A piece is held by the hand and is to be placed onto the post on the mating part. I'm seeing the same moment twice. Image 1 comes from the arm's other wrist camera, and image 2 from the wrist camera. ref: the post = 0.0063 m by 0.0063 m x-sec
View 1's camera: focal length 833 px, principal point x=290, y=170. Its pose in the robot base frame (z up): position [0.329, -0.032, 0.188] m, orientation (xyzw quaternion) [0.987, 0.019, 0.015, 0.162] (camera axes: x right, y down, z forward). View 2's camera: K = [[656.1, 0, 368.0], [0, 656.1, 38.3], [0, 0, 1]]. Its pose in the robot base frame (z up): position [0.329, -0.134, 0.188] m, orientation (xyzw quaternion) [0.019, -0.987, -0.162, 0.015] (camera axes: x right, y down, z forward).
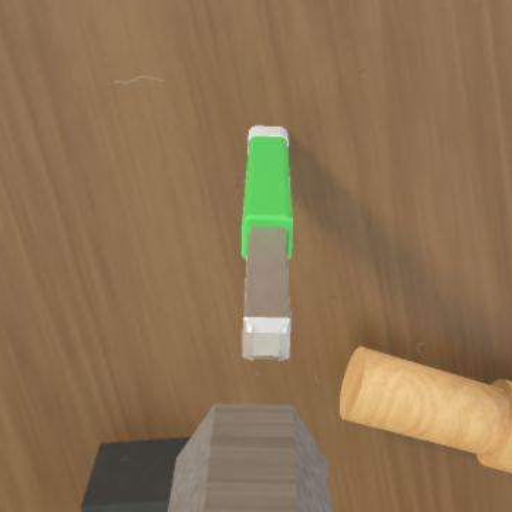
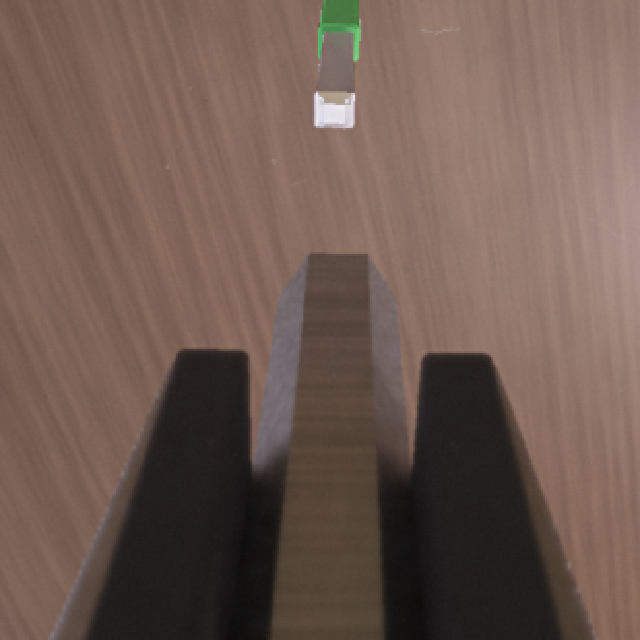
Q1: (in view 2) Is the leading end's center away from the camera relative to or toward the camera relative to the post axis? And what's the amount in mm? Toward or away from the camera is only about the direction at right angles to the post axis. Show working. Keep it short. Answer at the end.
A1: View 2: leading end at x=337, y=295, post at x=334, y=113
View 1: leading end at x=252, y=457, post at x=266, y=344
Let g be the gap along the axis, d the offset away from view 2's camera, and s the offset to the right in view 2
s ≈ 1.5 mm
In view 2 it looks 21.1 mm out along the axis: 0.43 g + 0.9 d - 0.02 s = 21.1
In view 1 it looks 10.1 mm out along the axis: 0.51 g - 0.86 d - 0.03 s = 10.1
Solving: g = 32.9 mm, d = 7.7 mm
Answer: Away, 7.7 mm
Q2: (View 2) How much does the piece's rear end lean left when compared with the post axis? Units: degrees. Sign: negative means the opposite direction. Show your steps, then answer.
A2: Leading end at x=337, y=295
30 mm back along its center line: x=329, y=568
If it were straight, that would be at x=329, y=573
The difference has a component of 0.1 px left
At about 13.47 px/mm, that's 0.1 / 13.47 = 0.0 mm
Its rear end leans asin(0.0 / 30) = 0° that way
Answer: 0
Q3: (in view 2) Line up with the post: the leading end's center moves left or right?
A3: Left
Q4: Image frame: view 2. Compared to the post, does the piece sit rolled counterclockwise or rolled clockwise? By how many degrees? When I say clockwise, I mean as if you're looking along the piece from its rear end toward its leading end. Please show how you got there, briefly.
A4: Across its leading end, its midline runs from x=283, y=294 to x=391, y=296
Matched to the post, that would run from x=283, y=294 to x=391, y=296
So it's rolled about 0°
Answer: 0 deg
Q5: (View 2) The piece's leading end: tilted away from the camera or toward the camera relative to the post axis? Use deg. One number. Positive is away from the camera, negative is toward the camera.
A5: 1
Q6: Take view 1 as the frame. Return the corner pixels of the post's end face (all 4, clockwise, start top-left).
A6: x=247, y=326, x=286, y=327, x=285, y=361, x=246, y=361
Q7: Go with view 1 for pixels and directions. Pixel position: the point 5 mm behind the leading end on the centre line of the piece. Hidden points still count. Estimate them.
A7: x=250, y=495
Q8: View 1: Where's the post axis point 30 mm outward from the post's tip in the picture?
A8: x=265, y=503
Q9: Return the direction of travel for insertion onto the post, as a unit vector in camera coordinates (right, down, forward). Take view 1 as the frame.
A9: [-0.02, -0.32, 0.95]
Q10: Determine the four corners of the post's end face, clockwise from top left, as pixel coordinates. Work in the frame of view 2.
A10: x=318, y=98, x=350, y=99, x=349, y=128, x=318, y=127
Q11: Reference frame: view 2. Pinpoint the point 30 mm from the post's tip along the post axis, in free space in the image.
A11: x=327, y=222
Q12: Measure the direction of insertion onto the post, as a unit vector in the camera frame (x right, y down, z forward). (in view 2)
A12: [-0.02, -0.32, 0.95]
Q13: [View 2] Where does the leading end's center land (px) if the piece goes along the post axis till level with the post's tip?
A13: x=341, y=156
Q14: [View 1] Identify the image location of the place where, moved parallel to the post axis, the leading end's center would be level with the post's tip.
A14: x=257, y=290
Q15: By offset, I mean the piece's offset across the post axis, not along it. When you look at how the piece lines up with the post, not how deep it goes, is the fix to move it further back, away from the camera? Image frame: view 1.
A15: Yes
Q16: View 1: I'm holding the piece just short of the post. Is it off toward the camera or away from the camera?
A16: It's off toward the camera.
